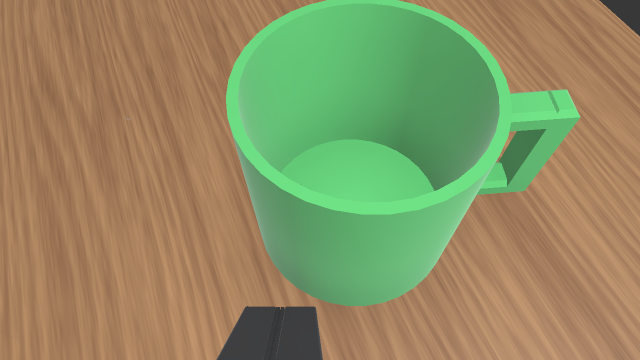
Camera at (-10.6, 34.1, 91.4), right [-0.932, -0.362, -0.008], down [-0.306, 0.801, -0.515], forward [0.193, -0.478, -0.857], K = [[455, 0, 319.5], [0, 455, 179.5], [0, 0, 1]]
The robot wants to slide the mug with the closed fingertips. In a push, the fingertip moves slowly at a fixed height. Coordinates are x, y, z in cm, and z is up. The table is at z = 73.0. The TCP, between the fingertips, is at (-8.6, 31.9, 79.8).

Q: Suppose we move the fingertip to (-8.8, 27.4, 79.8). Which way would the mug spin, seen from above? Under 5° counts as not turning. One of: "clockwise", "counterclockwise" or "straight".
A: straight

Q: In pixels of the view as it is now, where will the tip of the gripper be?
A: (347, 183)

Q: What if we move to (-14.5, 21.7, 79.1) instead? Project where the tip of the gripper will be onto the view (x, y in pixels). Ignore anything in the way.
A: (558, 110)

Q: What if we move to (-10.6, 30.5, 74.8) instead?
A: (360, 343)
